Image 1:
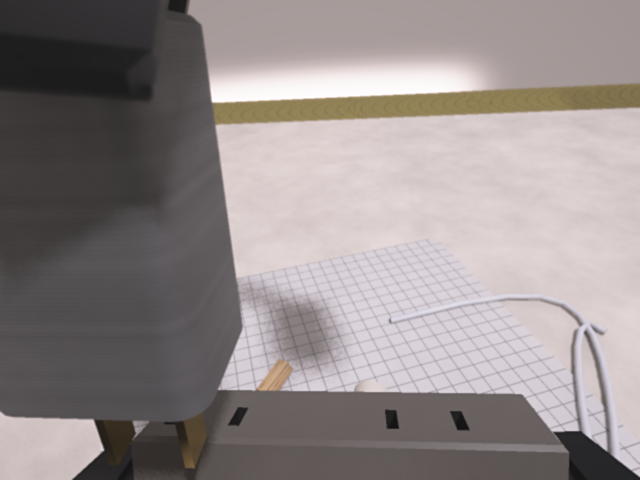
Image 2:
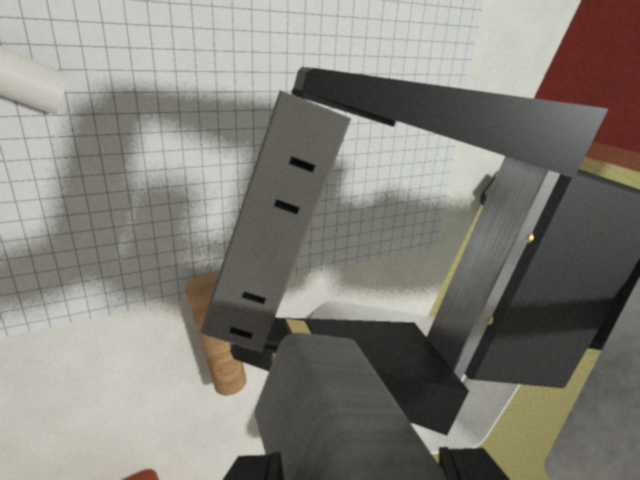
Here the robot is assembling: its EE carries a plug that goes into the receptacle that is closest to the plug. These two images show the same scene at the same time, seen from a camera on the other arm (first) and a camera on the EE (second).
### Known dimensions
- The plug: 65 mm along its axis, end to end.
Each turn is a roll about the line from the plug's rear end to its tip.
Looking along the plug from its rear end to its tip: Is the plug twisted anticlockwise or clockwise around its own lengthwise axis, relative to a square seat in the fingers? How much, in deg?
Clockwise, 26°
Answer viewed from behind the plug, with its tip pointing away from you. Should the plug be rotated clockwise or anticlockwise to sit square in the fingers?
Anticlockwise
